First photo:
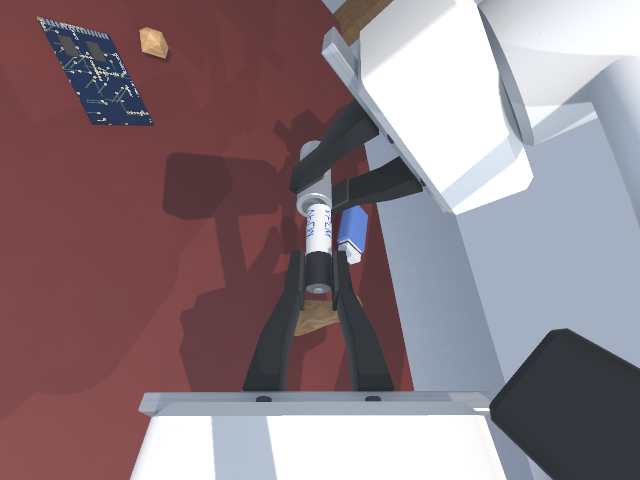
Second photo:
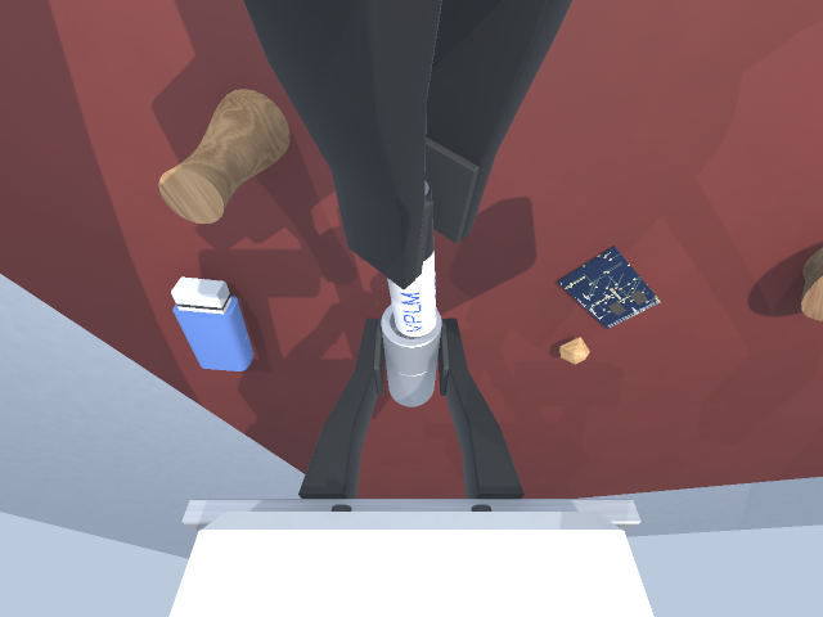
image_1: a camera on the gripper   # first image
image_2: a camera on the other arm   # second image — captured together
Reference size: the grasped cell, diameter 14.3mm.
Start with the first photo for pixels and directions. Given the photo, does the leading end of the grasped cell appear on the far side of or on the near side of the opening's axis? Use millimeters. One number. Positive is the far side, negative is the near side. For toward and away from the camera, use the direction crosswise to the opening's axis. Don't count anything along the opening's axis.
-4.9

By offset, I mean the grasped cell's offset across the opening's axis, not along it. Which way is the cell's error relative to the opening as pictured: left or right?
Right

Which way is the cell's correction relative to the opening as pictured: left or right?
Left

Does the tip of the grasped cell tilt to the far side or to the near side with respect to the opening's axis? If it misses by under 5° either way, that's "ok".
Near side

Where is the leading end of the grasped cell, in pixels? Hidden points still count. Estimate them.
[319, 210]

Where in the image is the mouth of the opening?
[314, 207]

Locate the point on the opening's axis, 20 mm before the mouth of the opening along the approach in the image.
[313, 231]

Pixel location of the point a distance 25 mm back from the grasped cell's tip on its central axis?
[318, 246]

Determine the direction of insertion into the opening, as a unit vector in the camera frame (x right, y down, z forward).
[0.00, -0.79, 0.61]

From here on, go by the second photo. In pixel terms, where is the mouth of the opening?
[411, 320]

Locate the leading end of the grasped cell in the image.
[415, 320]

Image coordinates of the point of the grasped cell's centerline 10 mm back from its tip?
[413, 301]

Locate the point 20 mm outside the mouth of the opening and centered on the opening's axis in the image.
[411, 285]

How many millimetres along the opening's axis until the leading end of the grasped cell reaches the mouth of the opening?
7.8 mm

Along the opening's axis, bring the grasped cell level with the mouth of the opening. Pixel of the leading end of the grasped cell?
[415, 333]

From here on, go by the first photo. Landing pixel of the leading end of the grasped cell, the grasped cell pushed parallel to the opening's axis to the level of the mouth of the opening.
[319, 201]

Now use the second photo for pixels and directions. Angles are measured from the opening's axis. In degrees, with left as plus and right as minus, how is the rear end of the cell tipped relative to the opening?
+4°

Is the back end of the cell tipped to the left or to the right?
left
